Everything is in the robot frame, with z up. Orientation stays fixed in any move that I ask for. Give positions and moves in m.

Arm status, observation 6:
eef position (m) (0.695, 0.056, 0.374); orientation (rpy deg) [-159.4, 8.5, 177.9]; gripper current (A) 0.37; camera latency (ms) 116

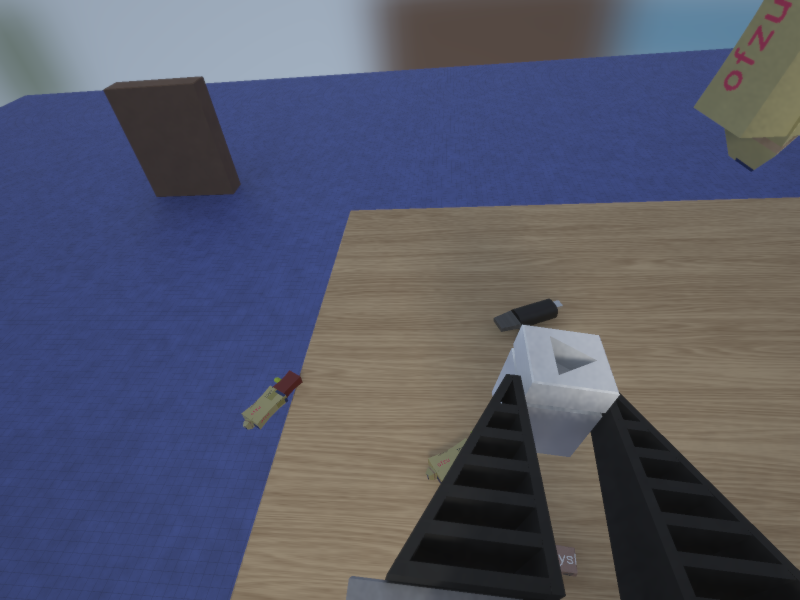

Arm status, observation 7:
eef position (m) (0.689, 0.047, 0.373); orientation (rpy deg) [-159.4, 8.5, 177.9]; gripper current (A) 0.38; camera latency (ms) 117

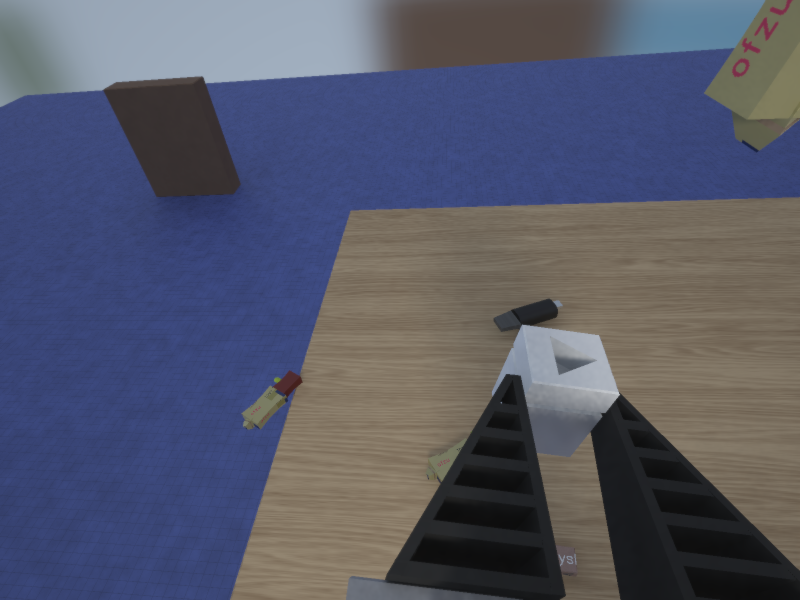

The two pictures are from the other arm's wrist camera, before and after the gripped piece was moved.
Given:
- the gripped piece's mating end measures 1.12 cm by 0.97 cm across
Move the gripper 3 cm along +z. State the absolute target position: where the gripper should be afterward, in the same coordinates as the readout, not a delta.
(0.689, 0.047, 0.403)
